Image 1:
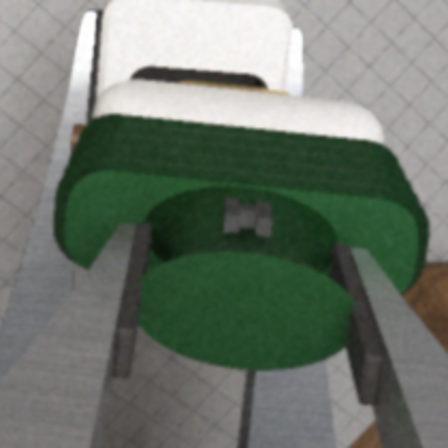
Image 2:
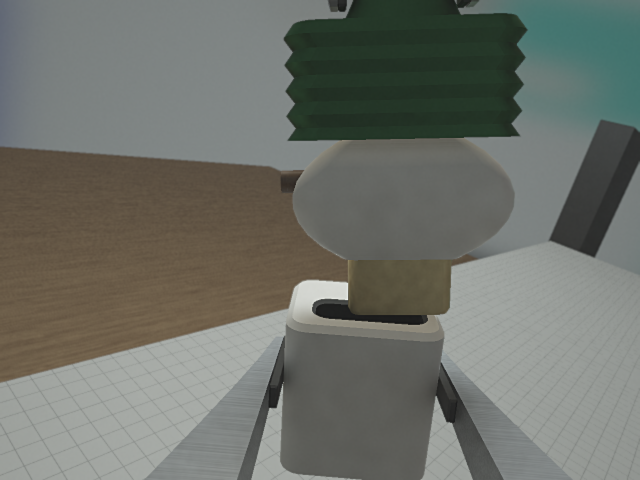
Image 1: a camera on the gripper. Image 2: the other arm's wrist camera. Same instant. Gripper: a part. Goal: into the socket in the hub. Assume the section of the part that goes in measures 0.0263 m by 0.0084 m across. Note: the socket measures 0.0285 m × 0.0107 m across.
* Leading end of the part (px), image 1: [232, 103]
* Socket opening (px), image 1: [198, 97]
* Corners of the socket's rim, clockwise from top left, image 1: [133, 68], [266, 78], [261, 125], [129, 115]
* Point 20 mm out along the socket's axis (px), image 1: [203, 132]
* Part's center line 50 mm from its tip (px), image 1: [237, 187]
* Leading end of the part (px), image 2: [398, 309]
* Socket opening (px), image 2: [369, 311]
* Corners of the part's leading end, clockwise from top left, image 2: [350, 304], [442, 303], [449, 314], [350, 315]
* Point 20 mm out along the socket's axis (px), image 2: [376, 239]
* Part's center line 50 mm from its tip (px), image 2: [400, 114]
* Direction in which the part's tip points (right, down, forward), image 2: [0.02, 0.98, 0.21]
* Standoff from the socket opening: 1.4 mm
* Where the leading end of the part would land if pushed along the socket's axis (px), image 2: [397, 313]
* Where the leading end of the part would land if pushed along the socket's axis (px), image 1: [232, 101]

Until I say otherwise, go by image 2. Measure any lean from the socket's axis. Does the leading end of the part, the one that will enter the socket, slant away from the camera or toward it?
toward

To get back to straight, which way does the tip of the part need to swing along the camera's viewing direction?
Away from the camera

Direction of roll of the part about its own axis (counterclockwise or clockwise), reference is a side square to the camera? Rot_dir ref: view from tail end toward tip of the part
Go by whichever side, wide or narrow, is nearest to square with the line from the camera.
Counterclockwise

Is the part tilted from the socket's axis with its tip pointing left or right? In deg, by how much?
Right, 5°

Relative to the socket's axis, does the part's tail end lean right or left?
Left
